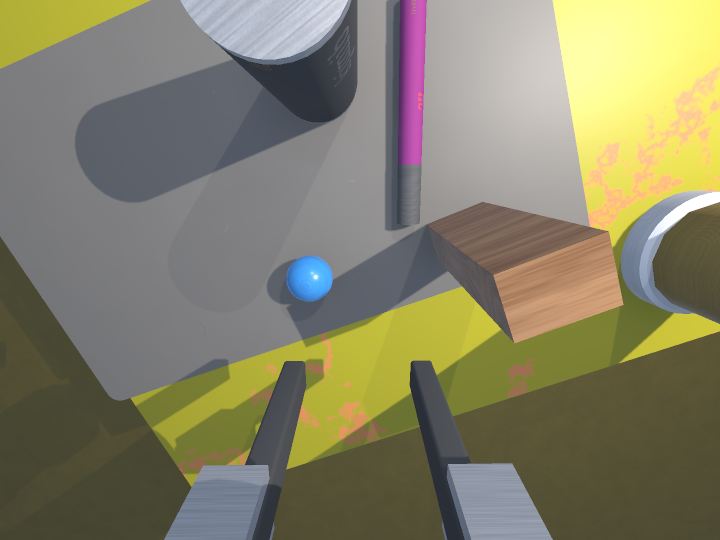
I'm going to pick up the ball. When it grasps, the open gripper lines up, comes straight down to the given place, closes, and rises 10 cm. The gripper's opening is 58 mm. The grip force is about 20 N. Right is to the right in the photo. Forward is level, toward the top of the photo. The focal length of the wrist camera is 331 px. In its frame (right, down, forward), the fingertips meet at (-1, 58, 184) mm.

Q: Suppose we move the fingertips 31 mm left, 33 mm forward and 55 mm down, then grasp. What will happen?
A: It slips out of the fingers as they lift.

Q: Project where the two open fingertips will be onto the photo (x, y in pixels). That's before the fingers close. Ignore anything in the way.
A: (270, 285) and (355, 285)

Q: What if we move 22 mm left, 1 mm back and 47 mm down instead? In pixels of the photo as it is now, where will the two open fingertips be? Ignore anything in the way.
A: (284, 335) and (368, 335)

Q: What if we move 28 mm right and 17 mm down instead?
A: (356, 358) and (452, 357)

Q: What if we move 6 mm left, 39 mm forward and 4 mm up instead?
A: (289, 312) and (402, 312)

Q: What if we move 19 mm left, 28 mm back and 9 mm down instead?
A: (279, 405) and (374, 405)
